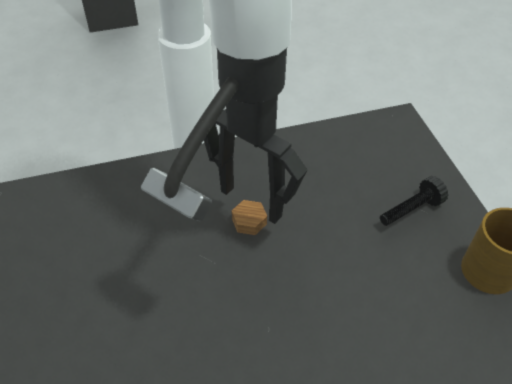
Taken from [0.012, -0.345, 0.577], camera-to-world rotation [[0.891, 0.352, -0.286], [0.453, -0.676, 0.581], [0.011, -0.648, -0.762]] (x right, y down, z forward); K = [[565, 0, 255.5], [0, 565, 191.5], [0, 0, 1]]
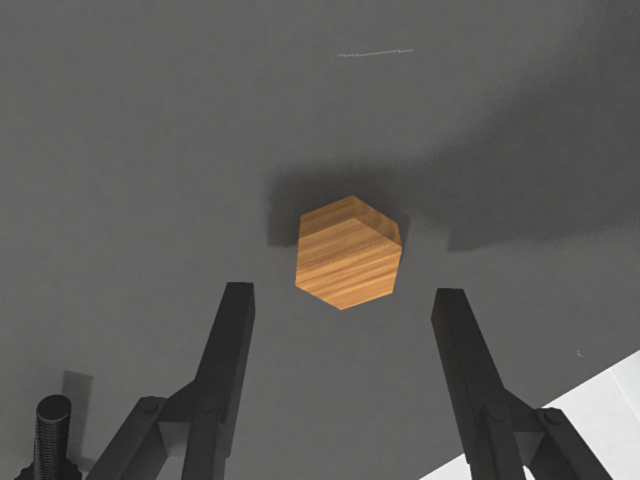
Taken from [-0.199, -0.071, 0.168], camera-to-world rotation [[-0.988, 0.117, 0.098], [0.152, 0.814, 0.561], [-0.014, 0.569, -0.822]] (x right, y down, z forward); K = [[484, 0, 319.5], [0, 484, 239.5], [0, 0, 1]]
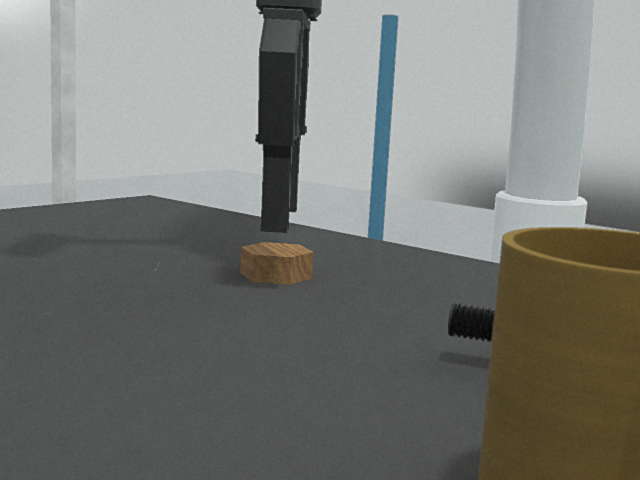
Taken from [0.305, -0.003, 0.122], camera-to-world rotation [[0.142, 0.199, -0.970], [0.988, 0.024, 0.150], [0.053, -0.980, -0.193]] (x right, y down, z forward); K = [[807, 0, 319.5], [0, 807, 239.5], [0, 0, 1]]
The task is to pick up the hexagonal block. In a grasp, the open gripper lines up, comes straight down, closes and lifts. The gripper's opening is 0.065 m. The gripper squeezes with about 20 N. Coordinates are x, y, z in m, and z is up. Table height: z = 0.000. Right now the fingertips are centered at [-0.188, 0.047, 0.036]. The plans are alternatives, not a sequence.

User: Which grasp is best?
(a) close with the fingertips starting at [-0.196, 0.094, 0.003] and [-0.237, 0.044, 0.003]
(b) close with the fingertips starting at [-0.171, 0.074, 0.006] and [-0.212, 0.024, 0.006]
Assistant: (b)

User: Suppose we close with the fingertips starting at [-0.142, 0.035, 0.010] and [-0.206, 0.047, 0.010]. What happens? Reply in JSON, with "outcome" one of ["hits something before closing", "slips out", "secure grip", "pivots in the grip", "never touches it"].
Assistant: {"outcome": "hits something before closing"}

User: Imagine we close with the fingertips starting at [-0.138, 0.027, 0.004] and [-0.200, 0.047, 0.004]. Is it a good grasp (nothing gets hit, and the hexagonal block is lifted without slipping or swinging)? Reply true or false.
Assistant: false

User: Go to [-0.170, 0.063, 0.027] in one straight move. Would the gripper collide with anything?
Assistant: No

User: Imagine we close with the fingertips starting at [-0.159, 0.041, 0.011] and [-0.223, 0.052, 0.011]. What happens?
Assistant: It's held firmly, and lifts cleanly.

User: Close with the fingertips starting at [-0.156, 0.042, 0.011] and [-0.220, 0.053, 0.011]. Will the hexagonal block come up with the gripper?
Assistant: Yes

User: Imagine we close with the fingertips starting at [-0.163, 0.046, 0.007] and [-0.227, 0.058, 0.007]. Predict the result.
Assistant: It's held firmly, and lifts cleanly.

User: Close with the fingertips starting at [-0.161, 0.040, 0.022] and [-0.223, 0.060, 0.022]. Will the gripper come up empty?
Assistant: Yes.
